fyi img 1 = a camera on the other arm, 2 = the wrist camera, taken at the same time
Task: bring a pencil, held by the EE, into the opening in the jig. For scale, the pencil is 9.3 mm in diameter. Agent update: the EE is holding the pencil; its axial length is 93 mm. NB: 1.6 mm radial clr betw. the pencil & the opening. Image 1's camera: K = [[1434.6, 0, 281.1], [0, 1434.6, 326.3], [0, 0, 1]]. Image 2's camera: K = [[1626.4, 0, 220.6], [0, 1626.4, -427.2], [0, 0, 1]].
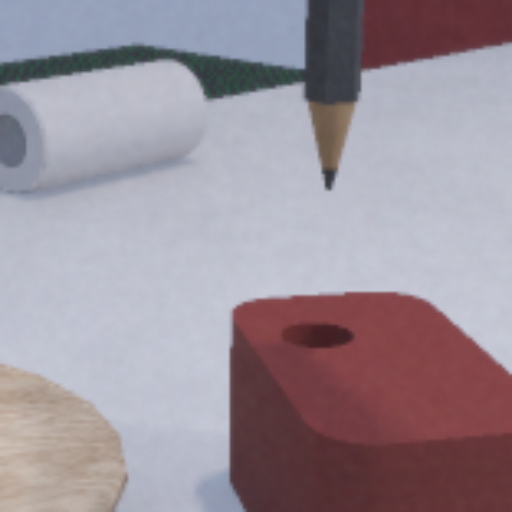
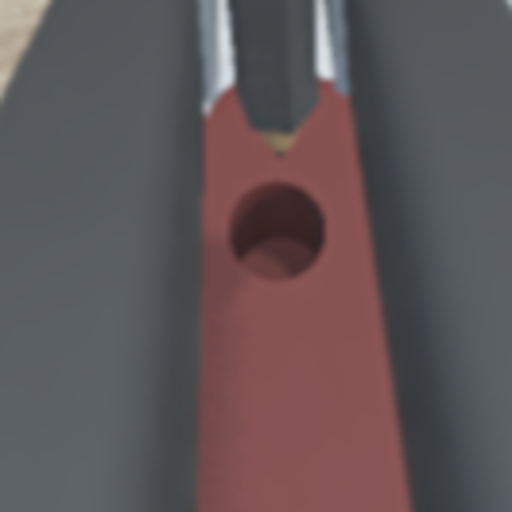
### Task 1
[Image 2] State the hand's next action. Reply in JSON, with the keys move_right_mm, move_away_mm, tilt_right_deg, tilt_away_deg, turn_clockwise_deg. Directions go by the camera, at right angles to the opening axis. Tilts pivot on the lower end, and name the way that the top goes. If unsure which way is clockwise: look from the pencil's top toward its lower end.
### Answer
{"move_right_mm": -1.0, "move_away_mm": 0.5, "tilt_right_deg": 0, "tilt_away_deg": 0, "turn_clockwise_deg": 0}
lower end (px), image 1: [328, 189]
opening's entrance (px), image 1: [317, 335]
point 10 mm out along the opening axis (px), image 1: [318, 278]
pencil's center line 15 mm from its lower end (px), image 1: [332, 97]
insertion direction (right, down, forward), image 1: [-0.02, 0.94, 0.33]
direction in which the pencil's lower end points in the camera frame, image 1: [-0.02, 0.94, 0.33]
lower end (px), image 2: [280, 152]
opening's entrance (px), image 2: [277, 230]
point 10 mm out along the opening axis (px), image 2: [274, 199]
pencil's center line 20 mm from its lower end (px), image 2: [275, 76]
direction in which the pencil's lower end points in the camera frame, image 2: [0.05, 0.67, 0.74]
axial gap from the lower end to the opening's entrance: 2.52 cm
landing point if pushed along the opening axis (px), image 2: [285, 233]
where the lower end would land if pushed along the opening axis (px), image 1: [323, 335]
